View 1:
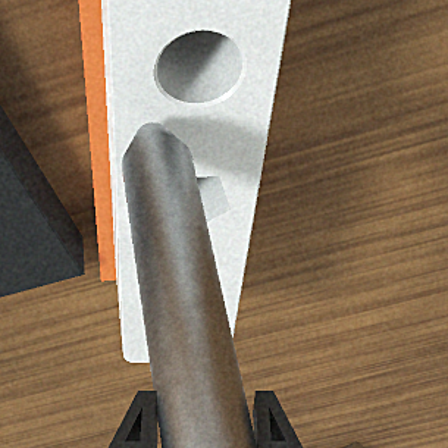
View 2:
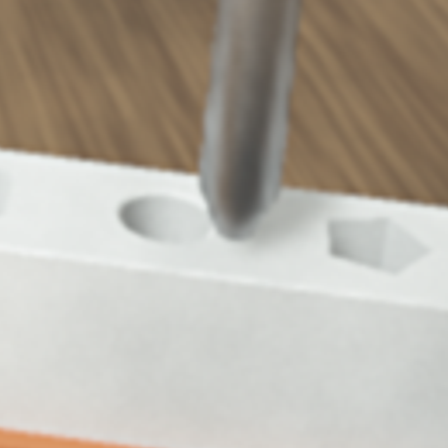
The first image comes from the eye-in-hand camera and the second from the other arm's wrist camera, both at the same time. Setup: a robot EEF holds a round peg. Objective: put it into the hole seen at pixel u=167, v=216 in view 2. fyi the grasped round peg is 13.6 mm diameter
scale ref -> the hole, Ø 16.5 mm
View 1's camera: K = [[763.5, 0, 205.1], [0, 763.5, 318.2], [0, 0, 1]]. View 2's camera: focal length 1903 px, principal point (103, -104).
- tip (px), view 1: (151, 134)
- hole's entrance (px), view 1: (200, 70)
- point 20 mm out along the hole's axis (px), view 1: (215, 143)
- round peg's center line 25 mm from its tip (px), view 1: (168, 227)
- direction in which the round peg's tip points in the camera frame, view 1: [-0.16, -0.80, 0.57]
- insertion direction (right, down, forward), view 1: [-0.13, -0.82, 0.55]
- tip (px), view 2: (234, 231)
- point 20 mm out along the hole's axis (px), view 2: (180, 114)
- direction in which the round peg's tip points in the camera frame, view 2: [-0.07, 0.94, 0.34]
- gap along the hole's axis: 4.4 mm
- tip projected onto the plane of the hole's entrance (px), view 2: (231, 254)
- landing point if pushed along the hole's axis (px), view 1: (149, 119)
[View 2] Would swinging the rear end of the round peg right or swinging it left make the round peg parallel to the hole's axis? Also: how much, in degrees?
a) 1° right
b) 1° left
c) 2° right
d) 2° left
c
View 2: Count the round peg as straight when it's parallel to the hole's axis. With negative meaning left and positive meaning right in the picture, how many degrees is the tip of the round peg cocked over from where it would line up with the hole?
2°
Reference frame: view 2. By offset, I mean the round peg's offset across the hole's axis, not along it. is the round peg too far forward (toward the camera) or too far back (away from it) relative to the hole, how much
too far forward, 9.2 mm
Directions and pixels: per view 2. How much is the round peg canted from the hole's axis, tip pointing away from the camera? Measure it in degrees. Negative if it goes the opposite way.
-1
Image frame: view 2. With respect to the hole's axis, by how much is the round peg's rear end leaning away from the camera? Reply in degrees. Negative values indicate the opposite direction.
1
